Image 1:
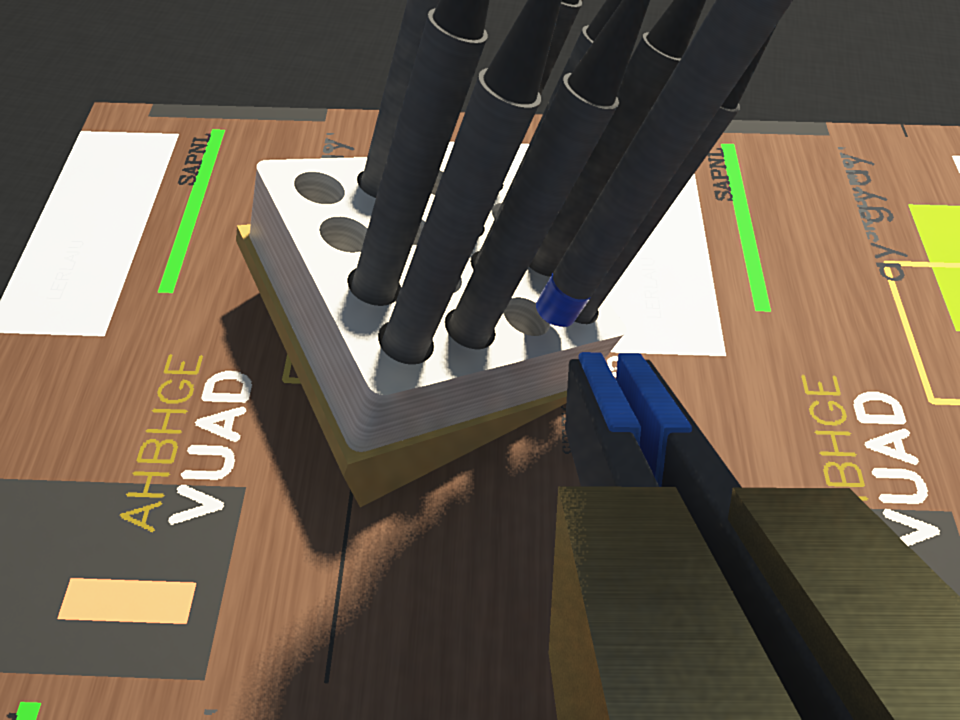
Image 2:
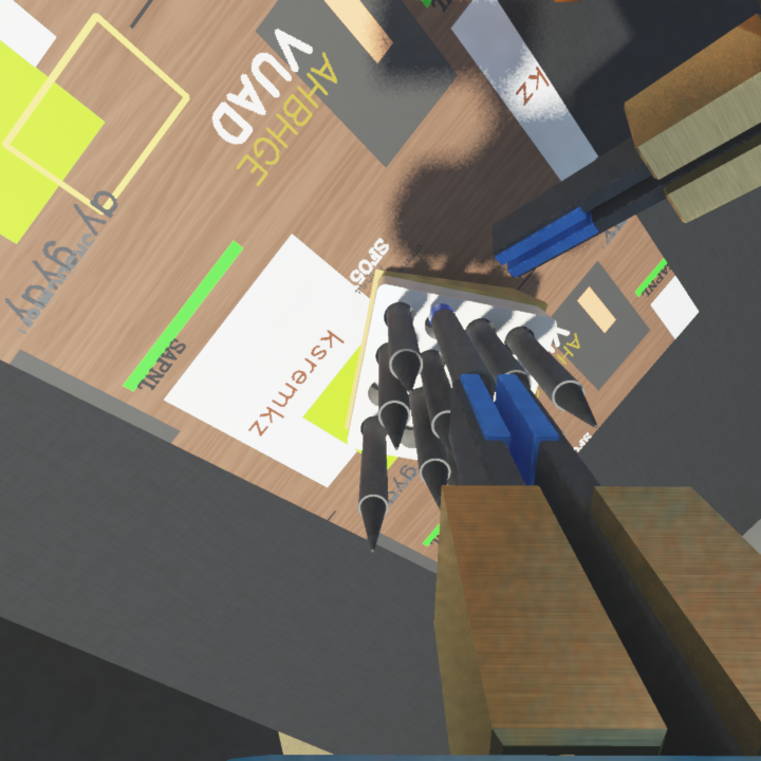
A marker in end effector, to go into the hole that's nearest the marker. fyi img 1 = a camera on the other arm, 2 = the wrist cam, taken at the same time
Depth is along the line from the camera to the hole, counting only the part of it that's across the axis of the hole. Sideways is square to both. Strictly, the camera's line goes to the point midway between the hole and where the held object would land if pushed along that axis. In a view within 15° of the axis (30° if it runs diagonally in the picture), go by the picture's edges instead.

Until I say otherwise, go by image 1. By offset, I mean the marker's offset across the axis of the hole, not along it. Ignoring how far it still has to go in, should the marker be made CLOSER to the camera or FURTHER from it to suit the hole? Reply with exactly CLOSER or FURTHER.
FURTHER
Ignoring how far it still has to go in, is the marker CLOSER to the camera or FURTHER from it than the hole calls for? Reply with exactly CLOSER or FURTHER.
CLOSER
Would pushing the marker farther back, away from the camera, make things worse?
No
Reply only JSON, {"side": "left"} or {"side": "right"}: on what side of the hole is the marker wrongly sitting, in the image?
{"side": "right"}
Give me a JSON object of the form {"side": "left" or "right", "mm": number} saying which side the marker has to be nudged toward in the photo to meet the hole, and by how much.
{"side": "left", "mm": 7}
